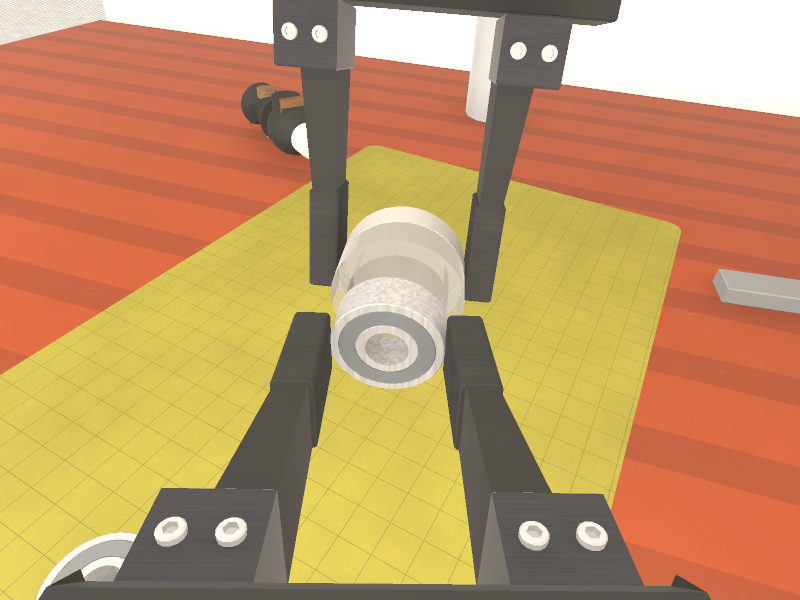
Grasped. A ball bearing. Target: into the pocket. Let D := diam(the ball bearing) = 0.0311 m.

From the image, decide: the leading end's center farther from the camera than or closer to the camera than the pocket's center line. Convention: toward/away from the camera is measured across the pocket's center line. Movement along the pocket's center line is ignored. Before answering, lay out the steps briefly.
Leading end at (392, 321), pocket at (397, 300)
Gap along the axis ≈ 15.6 mm
Pushed straight in, it lands at (397, 291)
Its miss has a component of 8.1 px closer to the camera
Scale that way ≈ 2.67 px/mm
Offset = 8.1 / 2.67 = 3.0 mm
Final answer: Closer

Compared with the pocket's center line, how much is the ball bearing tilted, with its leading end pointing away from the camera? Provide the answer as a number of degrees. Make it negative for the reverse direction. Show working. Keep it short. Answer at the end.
Leading end at (392, 321)
10 mm back along its center line: (387, 345)
If it were straight, that would be at (388, 343)
The difference has a component of 2.0 px farther from the camera
At about 2.87 px/mm, that's 2.0 / 2.87 = 0.7 mm
Its tail end leans asin(0.7 / 10) = 4° that way, so its leading end points closer to the camera
Final answer: -4

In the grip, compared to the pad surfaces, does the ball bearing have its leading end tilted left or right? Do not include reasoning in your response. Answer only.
Right
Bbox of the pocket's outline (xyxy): [347, 255, 447, 339]
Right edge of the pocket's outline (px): (446, 309)
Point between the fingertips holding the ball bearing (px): (388, 343)
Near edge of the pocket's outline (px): (405, 256)
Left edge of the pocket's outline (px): (347, 291)
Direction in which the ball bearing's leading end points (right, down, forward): [0.10, -0.63, 0.77]
